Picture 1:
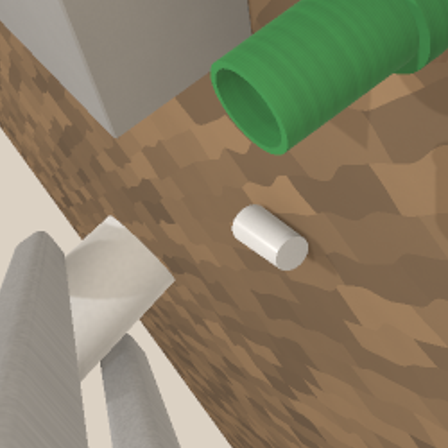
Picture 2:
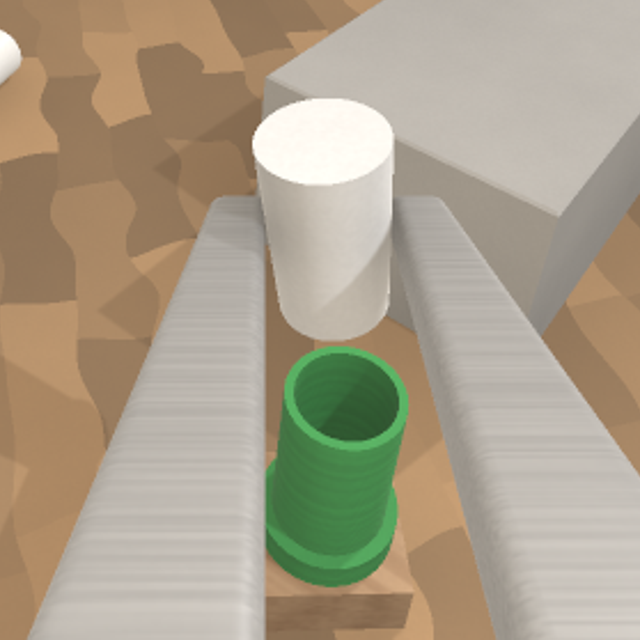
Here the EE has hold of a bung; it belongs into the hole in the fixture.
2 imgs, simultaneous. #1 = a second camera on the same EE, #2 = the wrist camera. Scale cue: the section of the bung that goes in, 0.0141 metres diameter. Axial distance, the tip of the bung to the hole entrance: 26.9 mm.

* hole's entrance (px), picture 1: (247, 108)
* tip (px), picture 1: (141, 247)
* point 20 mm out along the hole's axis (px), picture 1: (144, 183)
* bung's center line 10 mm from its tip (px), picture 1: (92, 296)
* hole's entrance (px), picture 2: (346, 395)
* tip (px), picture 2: (333, 297)
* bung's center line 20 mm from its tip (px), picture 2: (324, 168)
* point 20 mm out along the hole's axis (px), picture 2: (363, 295)
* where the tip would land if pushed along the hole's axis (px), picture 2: (313, 439)
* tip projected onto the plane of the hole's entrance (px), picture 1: (287, 140)

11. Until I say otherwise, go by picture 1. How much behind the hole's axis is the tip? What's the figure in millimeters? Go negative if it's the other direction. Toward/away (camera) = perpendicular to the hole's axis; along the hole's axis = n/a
-5.0

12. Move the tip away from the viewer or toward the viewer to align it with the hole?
away

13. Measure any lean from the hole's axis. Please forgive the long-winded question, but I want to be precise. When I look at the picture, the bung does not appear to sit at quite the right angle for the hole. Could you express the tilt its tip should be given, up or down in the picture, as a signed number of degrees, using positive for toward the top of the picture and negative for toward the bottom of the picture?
-9°

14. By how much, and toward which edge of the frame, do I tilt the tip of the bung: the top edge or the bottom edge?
9° toward the bottom edge

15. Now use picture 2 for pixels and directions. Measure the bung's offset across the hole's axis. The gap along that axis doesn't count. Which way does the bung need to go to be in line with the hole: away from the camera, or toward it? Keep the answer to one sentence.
It needs to go away from the camera.
